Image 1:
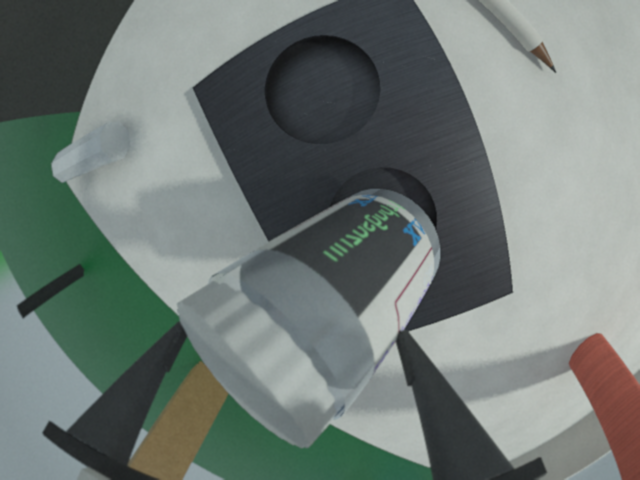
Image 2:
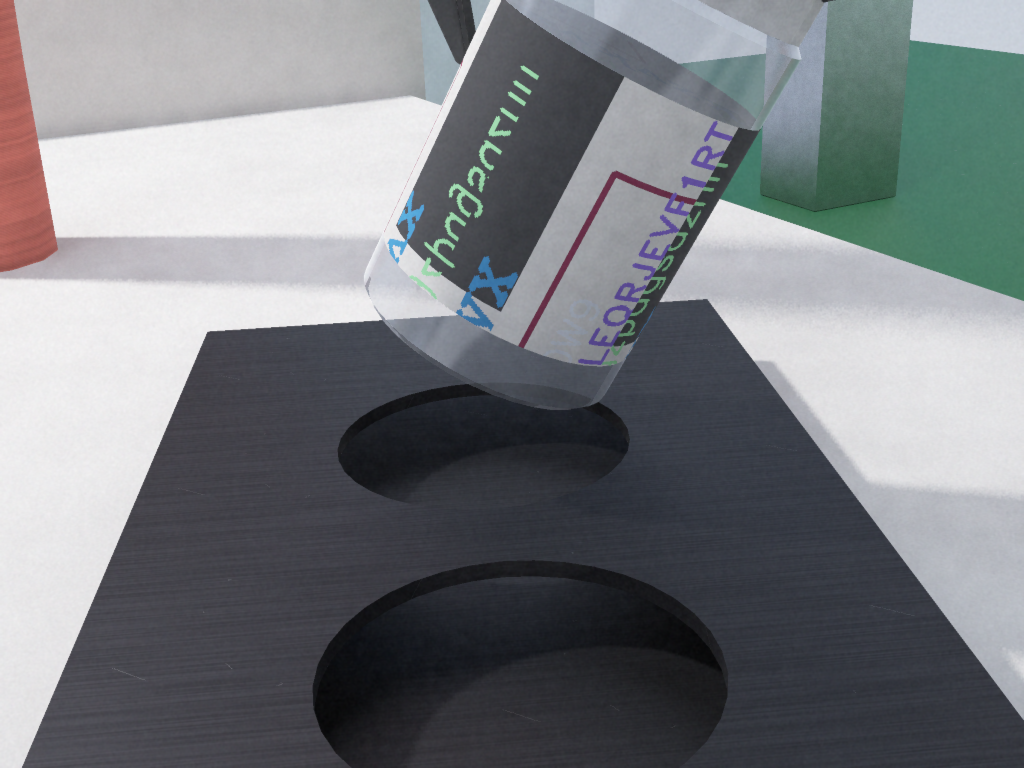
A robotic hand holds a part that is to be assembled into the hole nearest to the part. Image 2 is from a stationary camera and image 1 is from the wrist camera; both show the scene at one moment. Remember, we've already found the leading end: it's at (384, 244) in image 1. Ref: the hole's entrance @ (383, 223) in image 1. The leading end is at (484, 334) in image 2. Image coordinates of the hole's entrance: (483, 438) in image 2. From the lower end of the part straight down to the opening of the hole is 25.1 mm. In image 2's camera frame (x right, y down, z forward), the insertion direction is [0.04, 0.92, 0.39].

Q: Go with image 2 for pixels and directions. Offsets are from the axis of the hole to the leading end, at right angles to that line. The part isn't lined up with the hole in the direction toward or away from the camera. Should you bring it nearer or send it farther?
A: Nearer
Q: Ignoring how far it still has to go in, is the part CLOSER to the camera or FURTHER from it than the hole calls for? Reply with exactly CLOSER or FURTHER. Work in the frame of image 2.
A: FURTHER
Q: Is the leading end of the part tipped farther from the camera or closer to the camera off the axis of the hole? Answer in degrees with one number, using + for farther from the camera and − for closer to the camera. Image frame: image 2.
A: 4
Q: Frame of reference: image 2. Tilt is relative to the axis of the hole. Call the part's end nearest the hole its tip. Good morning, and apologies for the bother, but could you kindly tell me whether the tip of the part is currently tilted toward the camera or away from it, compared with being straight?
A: Away
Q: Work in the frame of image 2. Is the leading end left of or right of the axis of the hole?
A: Right
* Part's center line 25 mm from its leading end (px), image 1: (362, 267)
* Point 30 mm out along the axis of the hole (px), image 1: (385, 241)
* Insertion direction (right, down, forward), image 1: [0.17, -0.37, 0.91]
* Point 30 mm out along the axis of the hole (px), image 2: (477, 320)
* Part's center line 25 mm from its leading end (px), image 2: (532, 243)
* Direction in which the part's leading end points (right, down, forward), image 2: [-0.44, 0.81, 0.39]
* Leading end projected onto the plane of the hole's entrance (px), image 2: (489, 432)
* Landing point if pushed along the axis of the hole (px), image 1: (382, 229)
